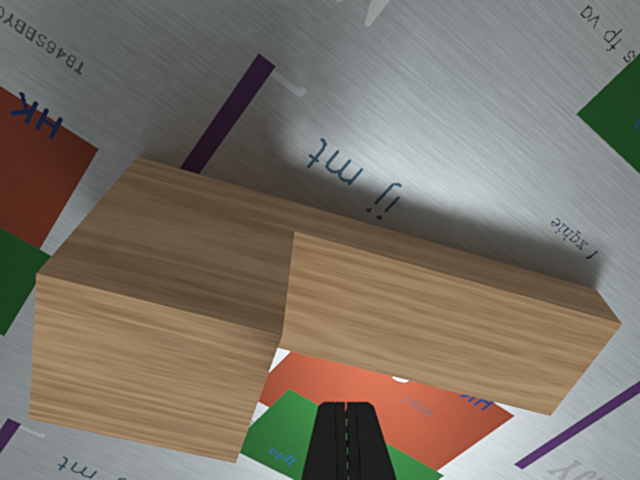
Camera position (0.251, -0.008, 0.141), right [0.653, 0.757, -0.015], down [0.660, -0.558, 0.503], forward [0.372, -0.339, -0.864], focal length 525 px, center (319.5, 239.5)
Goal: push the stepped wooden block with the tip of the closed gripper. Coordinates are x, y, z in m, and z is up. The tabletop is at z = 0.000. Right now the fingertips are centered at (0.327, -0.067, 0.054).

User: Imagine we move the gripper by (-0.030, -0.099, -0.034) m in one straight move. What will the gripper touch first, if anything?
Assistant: The stepped wooden block

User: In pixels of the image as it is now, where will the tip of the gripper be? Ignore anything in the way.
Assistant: (53, 412)

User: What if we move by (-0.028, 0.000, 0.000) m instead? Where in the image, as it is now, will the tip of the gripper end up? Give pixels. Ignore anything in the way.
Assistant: (262, 336)

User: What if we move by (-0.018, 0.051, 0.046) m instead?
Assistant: (603, 432)

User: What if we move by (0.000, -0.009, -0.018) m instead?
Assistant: (319, 369)

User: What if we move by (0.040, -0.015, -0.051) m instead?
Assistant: (382, 376)

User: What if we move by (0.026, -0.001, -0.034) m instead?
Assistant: (394, 369)

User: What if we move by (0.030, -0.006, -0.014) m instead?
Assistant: (394, 434)
